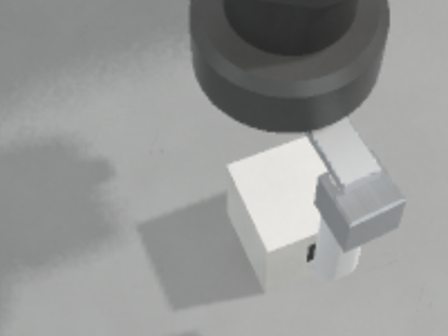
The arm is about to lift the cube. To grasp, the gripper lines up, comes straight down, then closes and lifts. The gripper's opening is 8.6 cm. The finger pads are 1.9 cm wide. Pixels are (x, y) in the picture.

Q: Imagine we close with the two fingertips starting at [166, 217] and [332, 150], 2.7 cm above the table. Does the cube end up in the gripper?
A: Yes
